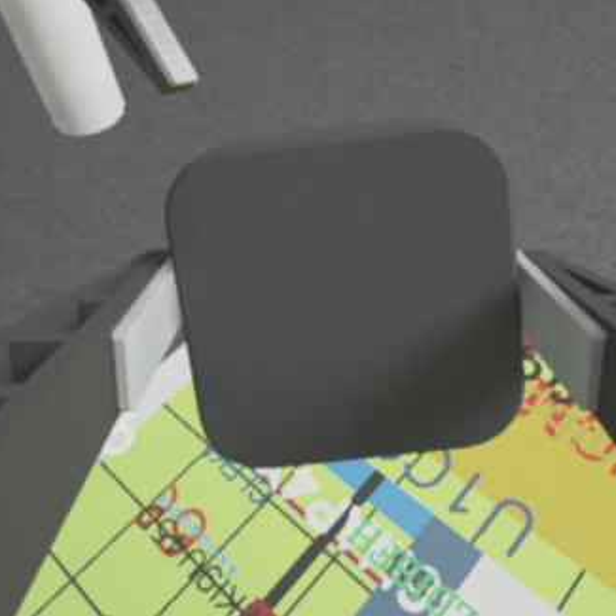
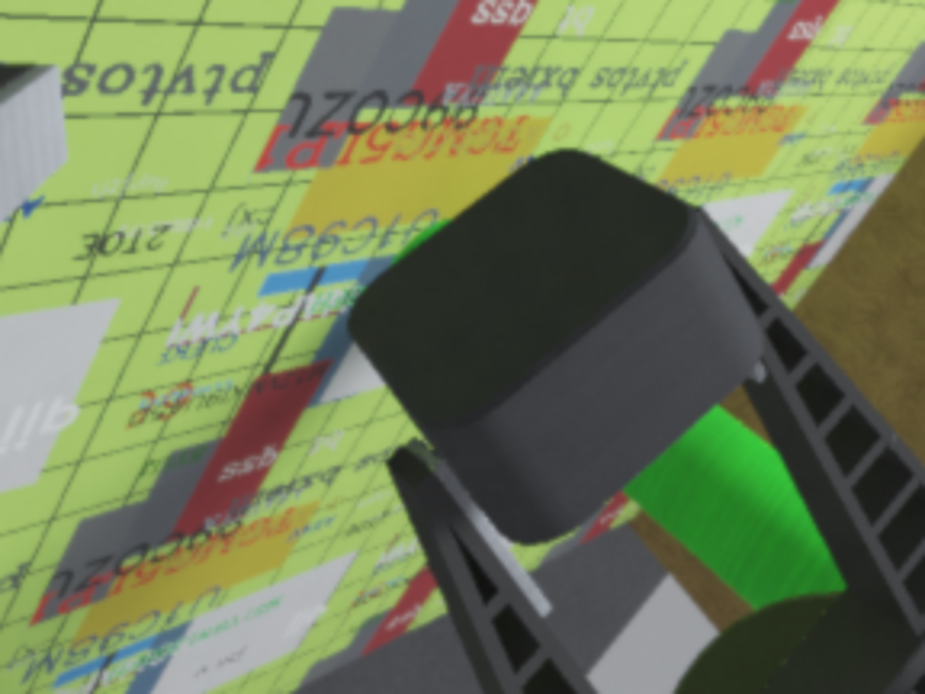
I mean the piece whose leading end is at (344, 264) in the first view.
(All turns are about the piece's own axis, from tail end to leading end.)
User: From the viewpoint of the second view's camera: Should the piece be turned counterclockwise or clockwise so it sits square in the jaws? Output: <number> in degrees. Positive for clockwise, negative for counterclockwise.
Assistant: -7
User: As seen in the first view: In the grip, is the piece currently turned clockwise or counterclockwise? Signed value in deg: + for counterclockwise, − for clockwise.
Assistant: 7
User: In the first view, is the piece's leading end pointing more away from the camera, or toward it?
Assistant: Away
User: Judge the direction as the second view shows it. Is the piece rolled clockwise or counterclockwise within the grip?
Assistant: Clockwise
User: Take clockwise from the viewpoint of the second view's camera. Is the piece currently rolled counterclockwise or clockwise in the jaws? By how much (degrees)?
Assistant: Clockwise, 7°
